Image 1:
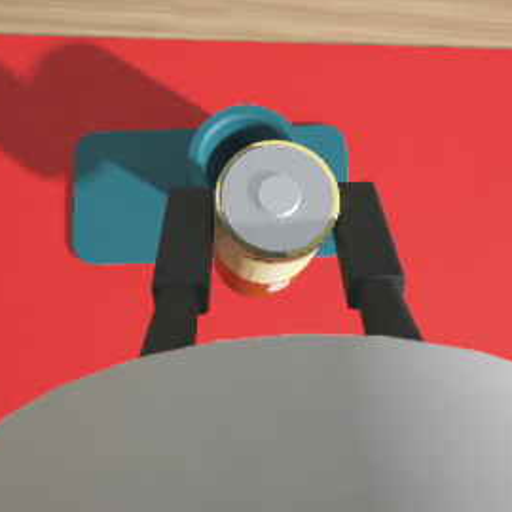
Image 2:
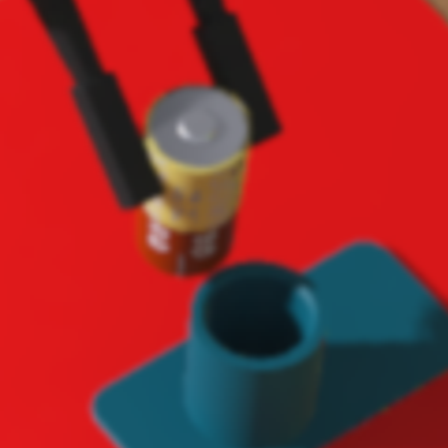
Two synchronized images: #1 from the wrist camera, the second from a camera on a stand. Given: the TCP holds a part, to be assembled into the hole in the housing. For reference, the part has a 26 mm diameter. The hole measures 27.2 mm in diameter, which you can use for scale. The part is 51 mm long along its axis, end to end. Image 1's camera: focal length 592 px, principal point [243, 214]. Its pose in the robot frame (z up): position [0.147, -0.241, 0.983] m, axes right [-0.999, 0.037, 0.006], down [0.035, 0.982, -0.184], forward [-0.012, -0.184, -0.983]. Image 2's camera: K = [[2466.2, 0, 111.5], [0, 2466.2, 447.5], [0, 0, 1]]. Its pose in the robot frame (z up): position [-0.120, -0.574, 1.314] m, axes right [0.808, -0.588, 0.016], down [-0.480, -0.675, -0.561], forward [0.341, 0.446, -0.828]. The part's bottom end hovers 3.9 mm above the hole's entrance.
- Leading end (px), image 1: [257, 253]
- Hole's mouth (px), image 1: [246, 159]
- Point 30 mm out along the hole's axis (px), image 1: [248, 127]
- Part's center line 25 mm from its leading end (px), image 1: [266, 229]
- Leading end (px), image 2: [185, 235]
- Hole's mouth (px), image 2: [259, 313]
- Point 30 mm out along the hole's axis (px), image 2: [267, 240]
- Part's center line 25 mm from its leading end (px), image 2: [191, 183]
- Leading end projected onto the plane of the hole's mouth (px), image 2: [184, 244]
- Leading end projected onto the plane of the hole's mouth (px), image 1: [257, 255]
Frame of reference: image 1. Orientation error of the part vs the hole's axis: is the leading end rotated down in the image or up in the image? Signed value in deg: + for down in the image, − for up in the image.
7
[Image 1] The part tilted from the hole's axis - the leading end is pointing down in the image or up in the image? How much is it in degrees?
7 degrees down
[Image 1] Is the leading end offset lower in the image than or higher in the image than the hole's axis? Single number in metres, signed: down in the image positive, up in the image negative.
0.0291
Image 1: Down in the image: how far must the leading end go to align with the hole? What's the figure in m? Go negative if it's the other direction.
-0.0291
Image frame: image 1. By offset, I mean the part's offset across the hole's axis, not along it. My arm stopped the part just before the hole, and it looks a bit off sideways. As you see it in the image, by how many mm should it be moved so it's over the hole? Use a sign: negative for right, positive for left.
+3.1 mm
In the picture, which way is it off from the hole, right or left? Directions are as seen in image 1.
right
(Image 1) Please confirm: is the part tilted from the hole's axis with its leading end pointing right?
No
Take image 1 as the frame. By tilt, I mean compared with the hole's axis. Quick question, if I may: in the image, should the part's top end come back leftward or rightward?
It should come back 3° leftward.
